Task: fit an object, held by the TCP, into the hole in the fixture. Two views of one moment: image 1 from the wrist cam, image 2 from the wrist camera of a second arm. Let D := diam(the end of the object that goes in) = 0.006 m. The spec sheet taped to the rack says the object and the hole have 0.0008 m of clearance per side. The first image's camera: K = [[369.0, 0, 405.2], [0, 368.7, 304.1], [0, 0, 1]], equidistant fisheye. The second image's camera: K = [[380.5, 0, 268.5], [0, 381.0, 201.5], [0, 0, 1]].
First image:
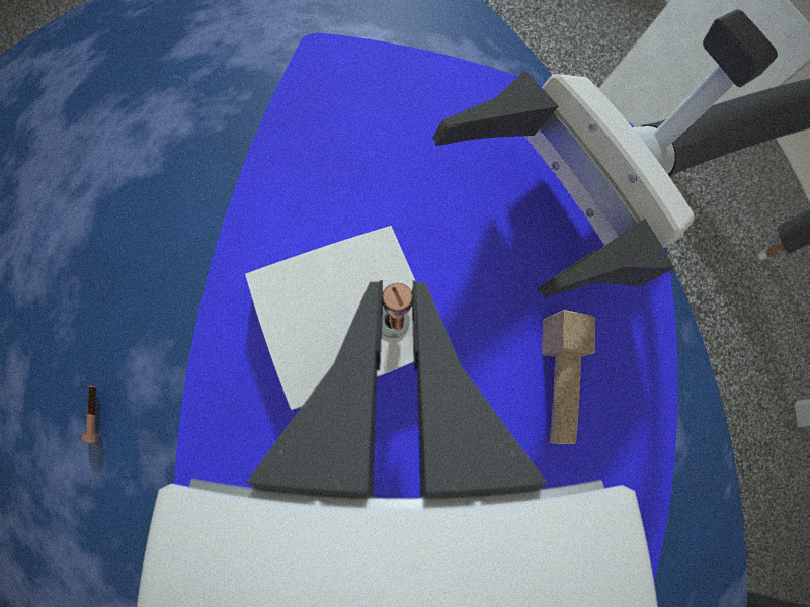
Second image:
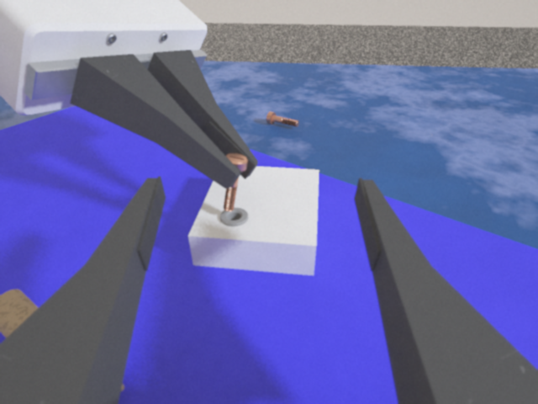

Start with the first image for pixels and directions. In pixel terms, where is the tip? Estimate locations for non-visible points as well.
(397, 324)
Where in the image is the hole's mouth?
(393, 320)
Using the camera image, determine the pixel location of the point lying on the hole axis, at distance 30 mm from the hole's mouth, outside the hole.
(405, 303)
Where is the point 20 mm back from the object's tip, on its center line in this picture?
(397, 306)
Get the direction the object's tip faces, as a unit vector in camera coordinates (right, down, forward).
[-0.02, 0.38, 0.92]
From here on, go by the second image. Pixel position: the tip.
(228, 208)
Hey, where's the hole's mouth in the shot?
(234, 215)
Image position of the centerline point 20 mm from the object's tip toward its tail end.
(233, 175)
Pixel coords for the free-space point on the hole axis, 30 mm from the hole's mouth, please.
(230, 166)
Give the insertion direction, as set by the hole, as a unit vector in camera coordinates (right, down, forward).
[0.01, 0.82, 0.58]
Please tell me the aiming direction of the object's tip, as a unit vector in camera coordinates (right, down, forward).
[-0.19, 0.84, 0.51]
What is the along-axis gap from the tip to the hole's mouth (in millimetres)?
4.3
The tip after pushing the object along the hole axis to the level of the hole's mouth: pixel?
(228, 214)
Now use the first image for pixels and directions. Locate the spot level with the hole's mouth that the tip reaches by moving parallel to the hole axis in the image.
(395, 326)
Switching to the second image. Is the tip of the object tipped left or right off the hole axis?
left
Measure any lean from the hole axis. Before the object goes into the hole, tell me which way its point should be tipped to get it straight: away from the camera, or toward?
Away
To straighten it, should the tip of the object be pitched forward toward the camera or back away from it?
The tip should be pitched back away from the camera.
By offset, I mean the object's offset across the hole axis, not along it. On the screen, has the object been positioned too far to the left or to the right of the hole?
It has been positioned too far to the left.
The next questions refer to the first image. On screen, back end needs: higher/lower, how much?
Lower, 7°
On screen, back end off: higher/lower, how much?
Higher, 7°
